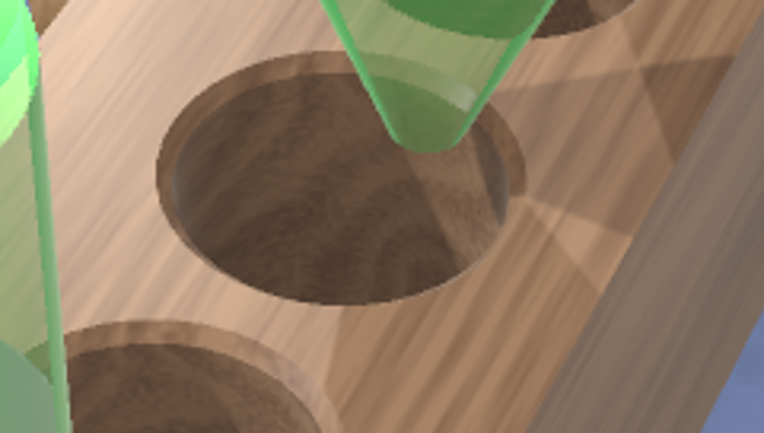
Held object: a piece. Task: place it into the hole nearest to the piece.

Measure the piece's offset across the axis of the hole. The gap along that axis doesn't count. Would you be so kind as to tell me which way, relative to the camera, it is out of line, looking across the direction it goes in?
Away from the camera

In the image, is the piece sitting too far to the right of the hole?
Yes

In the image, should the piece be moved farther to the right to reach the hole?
No
